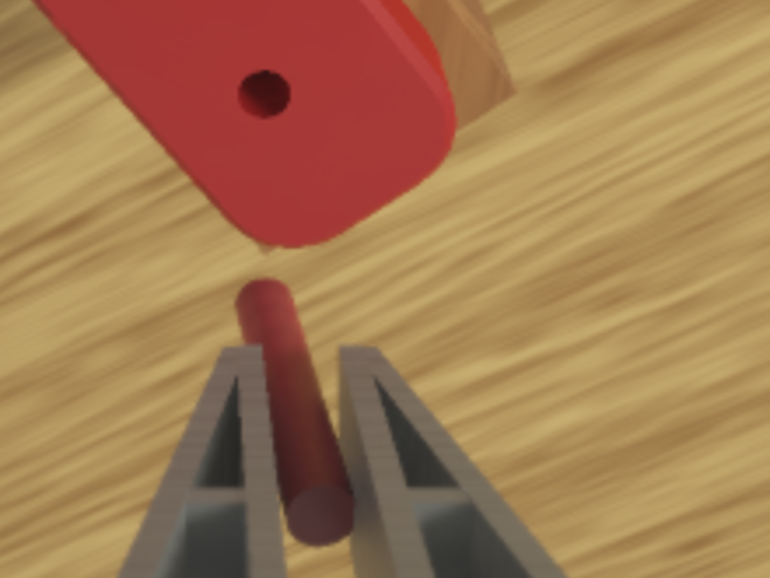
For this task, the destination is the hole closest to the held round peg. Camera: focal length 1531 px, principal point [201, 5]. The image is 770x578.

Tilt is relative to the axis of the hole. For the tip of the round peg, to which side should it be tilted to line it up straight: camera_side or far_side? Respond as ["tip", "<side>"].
["tip", "camera_side"]

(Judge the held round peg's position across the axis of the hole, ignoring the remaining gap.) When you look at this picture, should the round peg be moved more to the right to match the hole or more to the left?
right

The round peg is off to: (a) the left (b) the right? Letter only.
a

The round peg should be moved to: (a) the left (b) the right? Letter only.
b

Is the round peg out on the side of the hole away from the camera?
Yes

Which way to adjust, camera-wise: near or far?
Near.

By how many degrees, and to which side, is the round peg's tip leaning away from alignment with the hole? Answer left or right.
6 degrees, left
